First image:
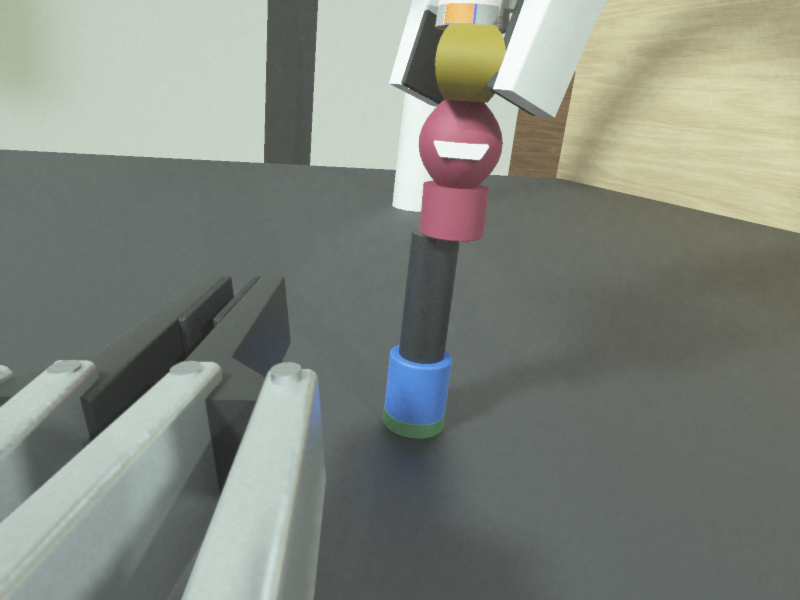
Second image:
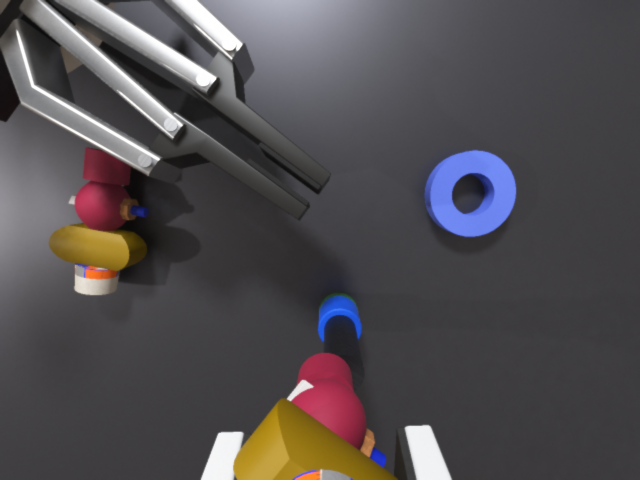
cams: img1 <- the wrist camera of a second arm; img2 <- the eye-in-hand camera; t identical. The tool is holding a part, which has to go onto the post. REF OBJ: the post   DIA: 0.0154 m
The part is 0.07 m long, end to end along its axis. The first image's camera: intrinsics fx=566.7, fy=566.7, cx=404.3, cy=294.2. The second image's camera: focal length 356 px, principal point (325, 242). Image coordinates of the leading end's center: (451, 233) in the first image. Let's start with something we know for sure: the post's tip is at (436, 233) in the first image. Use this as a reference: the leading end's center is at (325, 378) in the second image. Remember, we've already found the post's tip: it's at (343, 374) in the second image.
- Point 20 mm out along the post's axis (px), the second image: (346, 408)
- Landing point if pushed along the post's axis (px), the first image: (450, 238)
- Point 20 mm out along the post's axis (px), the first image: (444, 168)
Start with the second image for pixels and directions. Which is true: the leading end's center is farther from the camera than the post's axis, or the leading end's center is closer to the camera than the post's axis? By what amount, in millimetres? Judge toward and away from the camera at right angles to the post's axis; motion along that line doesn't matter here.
Farther, 0.3 mm
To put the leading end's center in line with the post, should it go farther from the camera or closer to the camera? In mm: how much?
Closer, 0.3 mm
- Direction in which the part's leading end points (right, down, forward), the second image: [0.01, -0.12, 0.99]
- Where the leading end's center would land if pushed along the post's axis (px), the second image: (325, 375)
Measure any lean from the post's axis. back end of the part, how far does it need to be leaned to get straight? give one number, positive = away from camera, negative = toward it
+2°
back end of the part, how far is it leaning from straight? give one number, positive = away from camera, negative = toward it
-2°
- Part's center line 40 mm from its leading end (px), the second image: (323, 456)
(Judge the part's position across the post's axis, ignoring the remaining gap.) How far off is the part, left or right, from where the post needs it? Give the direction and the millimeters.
6.8 mm left
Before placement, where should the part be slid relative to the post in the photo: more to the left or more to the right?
It should be slid more to the right.
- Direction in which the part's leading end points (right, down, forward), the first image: [-0.07, 0.94, 0.33]
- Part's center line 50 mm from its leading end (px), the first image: (469, 55)
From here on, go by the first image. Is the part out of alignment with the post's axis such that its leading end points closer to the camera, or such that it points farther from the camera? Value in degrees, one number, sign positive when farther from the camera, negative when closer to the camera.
+1
